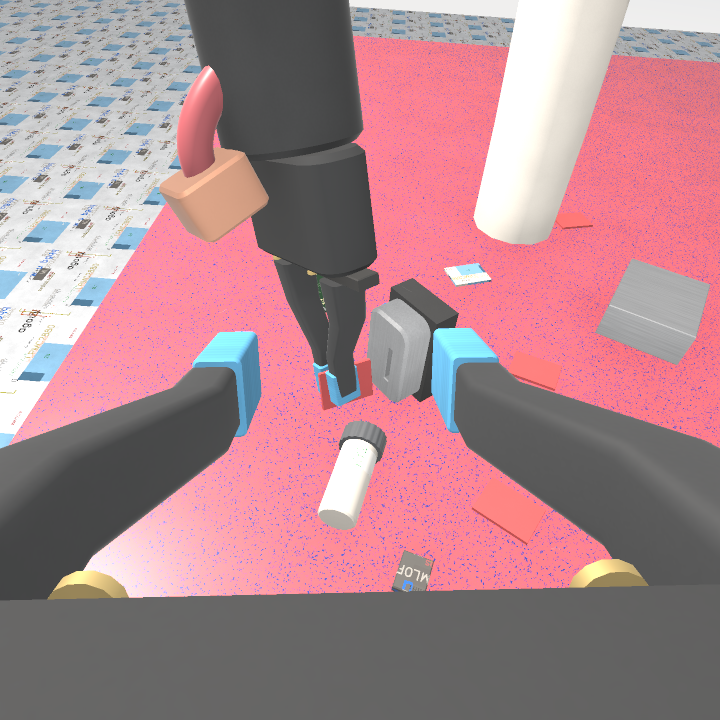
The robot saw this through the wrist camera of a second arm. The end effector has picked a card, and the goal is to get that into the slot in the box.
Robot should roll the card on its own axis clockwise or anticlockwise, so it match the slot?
clockwise

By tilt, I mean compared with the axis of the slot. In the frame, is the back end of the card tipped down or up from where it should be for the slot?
up

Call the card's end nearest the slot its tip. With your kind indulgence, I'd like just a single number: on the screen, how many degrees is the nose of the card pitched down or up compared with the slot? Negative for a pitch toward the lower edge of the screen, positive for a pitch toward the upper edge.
-9.4°

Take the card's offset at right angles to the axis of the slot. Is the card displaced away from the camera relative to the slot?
Yes

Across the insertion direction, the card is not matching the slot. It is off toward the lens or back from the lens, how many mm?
Back from the lens, 2 mm.

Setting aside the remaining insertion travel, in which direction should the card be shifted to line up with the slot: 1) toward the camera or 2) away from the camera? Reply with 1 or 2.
1

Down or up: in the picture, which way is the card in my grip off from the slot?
down

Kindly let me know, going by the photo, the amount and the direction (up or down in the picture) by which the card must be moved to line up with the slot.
Up, 2 mm

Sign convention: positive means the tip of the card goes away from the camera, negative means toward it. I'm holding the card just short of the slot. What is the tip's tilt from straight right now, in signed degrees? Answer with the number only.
-6.4
